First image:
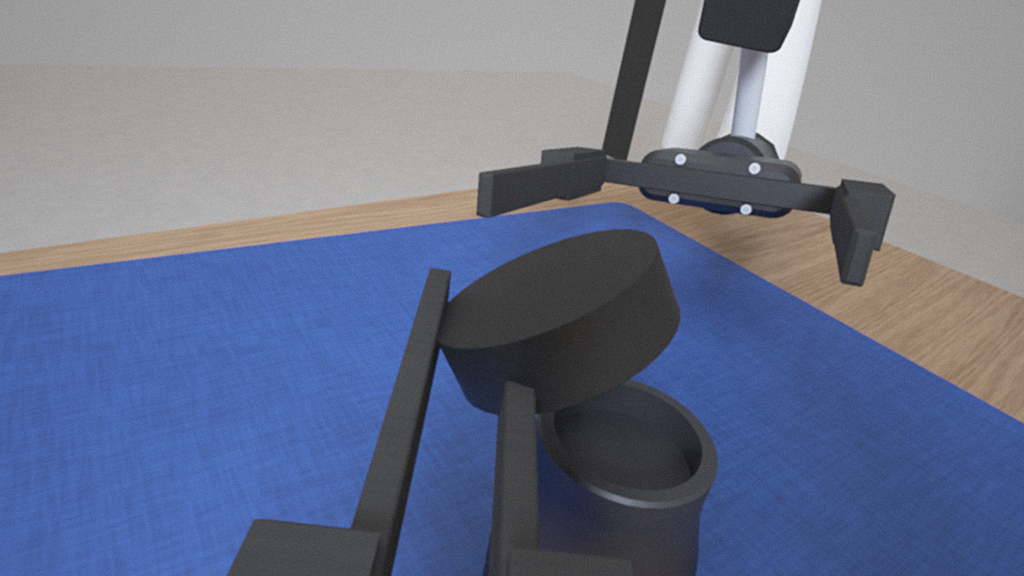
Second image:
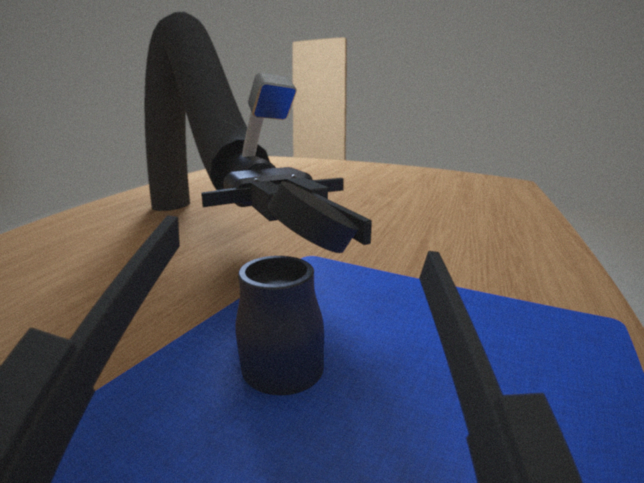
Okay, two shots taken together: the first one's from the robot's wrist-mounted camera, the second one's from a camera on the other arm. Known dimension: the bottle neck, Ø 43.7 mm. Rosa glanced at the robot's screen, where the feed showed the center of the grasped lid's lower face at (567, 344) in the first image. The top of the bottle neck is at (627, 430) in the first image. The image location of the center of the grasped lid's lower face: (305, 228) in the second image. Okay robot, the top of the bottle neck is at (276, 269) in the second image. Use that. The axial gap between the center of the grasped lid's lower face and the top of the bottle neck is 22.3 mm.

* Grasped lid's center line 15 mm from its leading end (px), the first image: (542, 284)
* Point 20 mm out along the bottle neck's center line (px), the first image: (648, 364)
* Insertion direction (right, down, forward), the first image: [-0.14, 0.86, 0.49]
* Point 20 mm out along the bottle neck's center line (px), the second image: (274, 236)
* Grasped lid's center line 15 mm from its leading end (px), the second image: (319, 205)
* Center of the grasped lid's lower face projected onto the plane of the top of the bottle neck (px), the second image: (306, 264)
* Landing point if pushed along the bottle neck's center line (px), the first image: (549, 420)
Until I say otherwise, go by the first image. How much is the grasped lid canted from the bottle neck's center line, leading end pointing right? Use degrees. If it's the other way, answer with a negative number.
32
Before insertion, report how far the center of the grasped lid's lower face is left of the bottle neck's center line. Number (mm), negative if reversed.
18.2
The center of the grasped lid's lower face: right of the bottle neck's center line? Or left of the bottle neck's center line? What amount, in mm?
Left, 18.2 mm
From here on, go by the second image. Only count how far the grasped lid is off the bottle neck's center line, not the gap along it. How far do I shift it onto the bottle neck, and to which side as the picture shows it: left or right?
17.7 mm to the left
